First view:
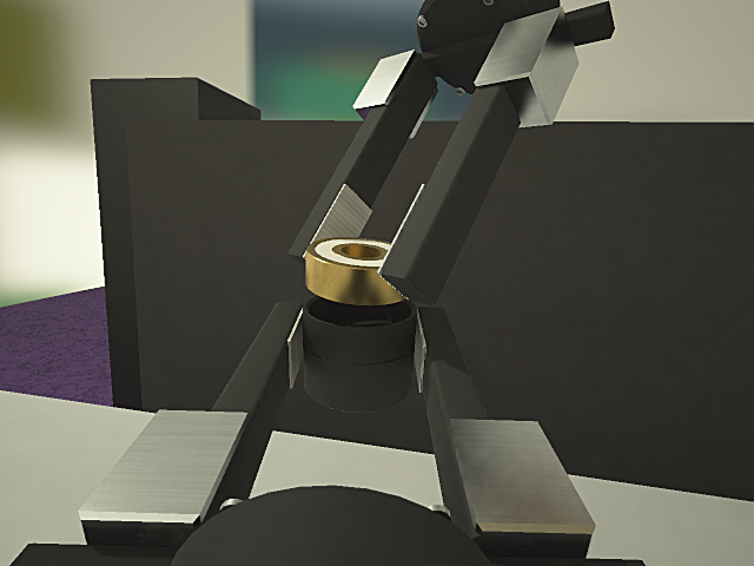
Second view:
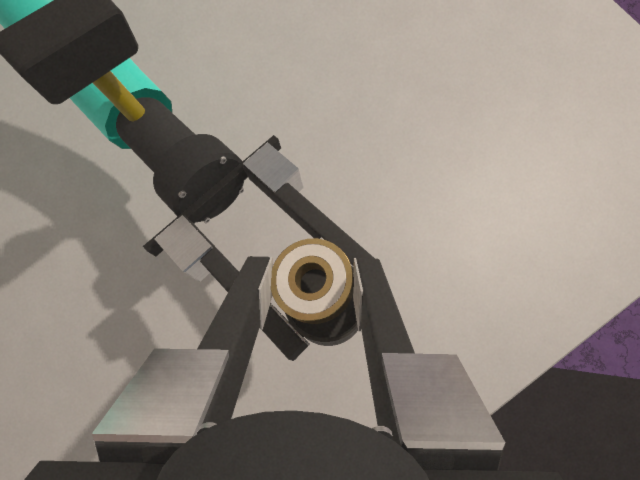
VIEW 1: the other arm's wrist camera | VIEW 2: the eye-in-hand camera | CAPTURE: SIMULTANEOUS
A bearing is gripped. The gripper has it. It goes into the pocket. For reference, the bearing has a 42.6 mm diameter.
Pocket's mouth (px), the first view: (360, 305)
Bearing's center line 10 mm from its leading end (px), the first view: (361, 260)
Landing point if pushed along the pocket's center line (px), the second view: (316, 288)
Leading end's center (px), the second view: (315, 283)
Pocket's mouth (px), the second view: (325, 297)
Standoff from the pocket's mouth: 11.9 mm
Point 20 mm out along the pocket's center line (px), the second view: (322, 290)
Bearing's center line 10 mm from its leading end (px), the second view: (311, 279)
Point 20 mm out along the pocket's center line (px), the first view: (361, 259)
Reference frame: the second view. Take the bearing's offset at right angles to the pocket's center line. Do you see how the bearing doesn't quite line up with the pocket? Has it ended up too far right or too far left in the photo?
It's ended up too far left.
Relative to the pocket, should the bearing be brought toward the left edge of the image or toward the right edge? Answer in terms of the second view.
It should be brought toward the right edge.
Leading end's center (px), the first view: (359, 283)
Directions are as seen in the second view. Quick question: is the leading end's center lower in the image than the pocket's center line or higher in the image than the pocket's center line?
Higher
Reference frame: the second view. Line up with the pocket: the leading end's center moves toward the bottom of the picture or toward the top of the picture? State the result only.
Down
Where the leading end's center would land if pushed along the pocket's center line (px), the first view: (358, 311)
